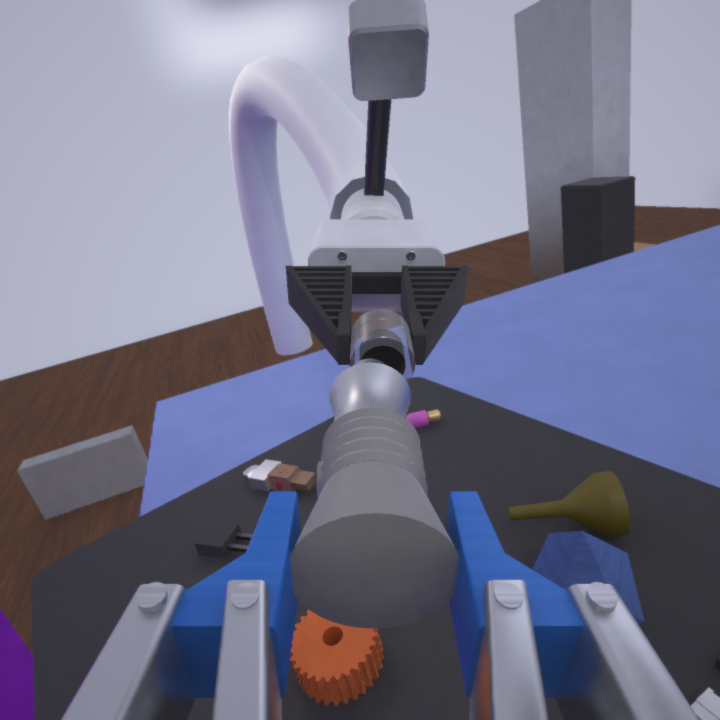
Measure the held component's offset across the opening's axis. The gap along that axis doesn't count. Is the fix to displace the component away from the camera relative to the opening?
Yes
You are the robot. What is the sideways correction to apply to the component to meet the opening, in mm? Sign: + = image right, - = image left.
+4.5 mm
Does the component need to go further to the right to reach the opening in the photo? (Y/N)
Y
